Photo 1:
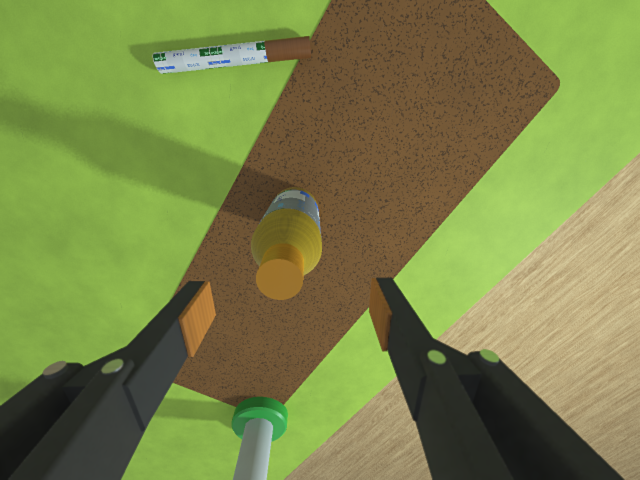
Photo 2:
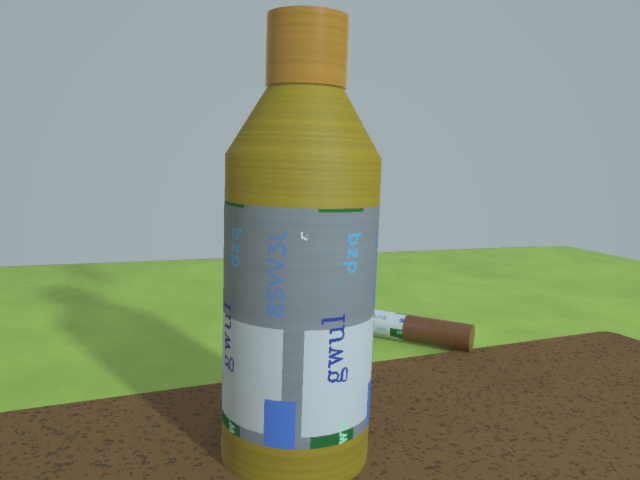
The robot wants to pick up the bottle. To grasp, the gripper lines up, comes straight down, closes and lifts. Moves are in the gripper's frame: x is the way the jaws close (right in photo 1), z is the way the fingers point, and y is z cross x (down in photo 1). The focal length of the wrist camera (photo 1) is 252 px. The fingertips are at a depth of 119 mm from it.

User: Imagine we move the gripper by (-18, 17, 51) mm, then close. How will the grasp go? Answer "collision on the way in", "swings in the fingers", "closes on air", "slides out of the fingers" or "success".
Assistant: success

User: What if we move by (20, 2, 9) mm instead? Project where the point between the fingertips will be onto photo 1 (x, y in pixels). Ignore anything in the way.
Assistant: (333, 289)

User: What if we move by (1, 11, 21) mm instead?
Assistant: (296, 291)

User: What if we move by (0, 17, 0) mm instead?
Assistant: (293, 325)

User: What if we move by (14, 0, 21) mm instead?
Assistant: (321, 274)

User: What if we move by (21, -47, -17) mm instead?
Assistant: (343, 208)

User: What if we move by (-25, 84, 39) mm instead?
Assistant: (266, 362)

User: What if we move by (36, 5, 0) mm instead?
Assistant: (367, 304)

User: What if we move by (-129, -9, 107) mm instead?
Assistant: (146, 216)
